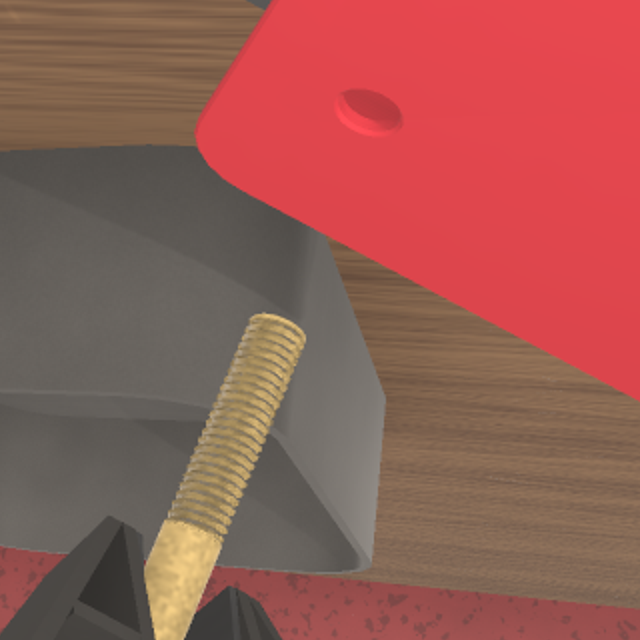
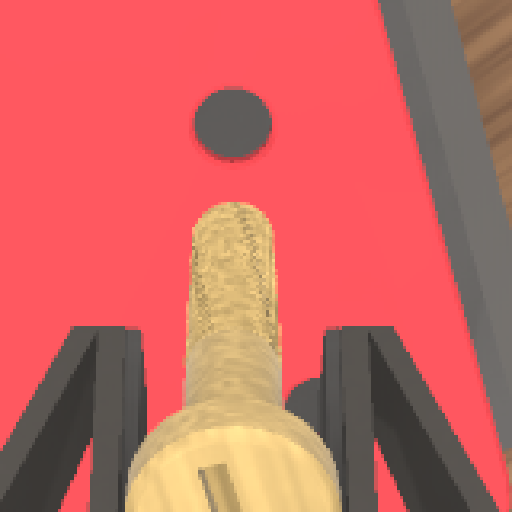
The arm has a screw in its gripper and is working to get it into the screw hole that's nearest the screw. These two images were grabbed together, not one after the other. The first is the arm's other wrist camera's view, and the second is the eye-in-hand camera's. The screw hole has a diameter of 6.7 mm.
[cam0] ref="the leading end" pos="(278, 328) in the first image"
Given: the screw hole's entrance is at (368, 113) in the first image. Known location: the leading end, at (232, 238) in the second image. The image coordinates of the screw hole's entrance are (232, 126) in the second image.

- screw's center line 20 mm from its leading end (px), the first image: (202, 511)
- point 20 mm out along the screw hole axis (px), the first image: (301, 274)
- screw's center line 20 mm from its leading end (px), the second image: (233, 354)
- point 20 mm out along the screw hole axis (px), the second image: (232, 208)
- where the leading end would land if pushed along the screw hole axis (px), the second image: (232, 126)
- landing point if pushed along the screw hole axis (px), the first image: (368, 113)
